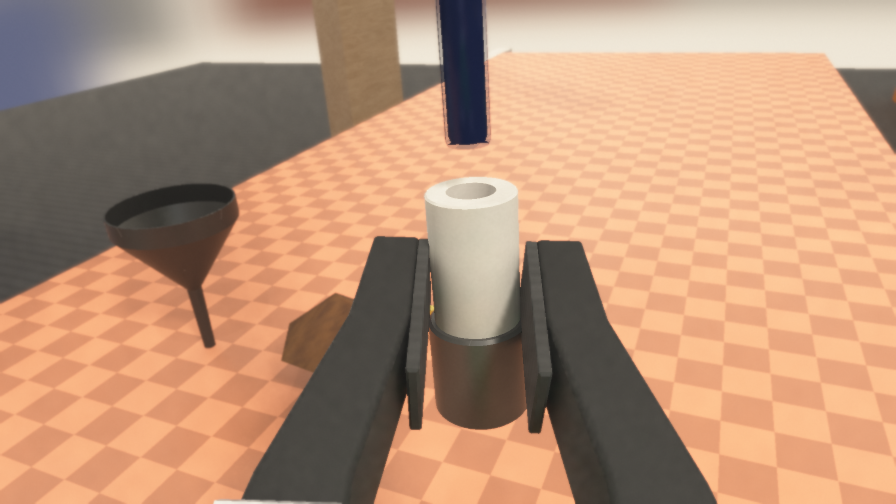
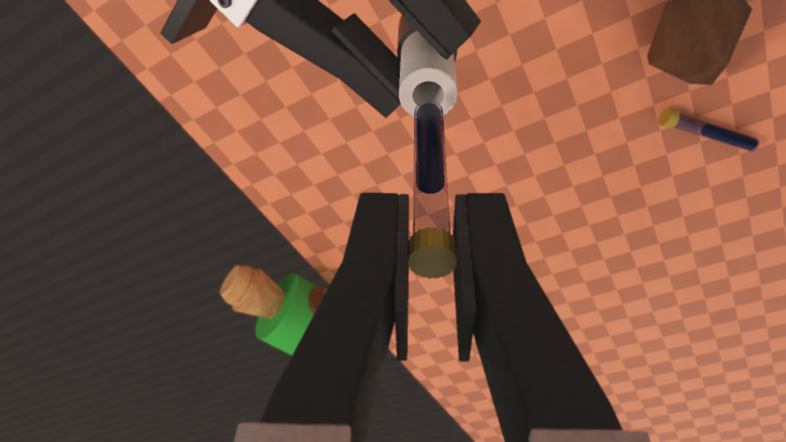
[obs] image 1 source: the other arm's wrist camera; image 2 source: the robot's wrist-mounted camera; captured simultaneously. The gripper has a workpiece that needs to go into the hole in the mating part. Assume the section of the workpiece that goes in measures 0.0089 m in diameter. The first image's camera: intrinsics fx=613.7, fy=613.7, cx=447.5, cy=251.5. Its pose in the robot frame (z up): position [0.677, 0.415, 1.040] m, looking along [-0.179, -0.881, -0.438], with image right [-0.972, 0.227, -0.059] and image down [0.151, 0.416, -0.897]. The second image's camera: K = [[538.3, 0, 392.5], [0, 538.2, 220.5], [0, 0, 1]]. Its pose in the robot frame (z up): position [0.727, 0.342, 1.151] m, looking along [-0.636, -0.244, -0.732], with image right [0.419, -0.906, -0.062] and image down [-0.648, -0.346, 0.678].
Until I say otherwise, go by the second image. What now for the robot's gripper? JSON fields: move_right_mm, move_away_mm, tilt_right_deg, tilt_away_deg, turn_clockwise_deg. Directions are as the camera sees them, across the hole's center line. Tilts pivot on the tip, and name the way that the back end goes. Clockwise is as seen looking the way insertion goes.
{"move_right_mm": 0.0, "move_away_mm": 0.0, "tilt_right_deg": 0, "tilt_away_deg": 0, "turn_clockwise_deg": 0}
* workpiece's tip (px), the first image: (468, 144)
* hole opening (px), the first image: (470, 190)
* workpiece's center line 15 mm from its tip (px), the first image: (463, 63)
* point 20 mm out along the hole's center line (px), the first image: (465, 88)
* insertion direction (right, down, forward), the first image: [0.07, 0.91, 0.41]
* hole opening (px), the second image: (428, 95)
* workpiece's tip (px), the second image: (428, 111)
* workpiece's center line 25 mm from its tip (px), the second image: (429, 160)
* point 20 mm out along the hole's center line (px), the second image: (429, 130)
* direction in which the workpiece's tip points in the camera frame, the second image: [0.03, -0.69, 0.73]
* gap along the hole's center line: 9 mm
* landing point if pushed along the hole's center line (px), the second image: (428, 95)
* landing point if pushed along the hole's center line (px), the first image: (470, 190)
